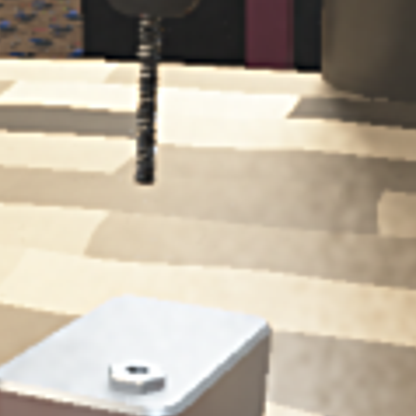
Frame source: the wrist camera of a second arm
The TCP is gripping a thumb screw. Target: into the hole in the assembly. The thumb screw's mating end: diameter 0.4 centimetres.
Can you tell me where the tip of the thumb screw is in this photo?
(144, 183)
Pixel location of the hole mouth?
(137, 369)
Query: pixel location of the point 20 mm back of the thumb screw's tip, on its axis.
(149, 70)
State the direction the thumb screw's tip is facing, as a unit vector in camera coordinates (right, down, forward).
[-0.04, 0.90, 0.44]
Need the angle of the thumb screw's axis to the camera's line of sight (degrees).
79
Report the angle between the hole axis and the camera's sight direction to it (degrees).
70
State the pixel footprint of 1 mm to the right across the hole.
5.5
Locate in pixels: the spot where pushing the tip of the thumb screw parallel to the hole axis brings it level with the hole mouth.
(136, 369)
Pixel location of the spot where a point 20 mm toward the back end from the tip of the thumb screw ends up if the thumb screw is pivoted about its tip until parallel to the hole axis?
(149, 70)
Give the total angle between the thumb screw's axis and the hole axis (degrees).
0
